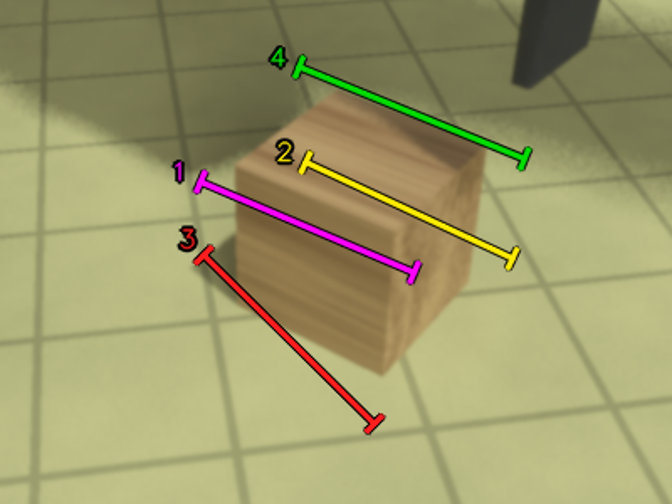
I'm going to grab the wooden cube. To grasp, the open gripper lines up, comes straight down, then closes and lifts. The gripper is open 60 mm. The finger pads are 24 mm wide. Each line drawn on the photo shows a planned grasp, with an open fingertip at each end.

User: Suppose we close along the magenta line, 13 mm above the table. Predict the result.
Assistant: A finger hits the wooden cube on the way in.
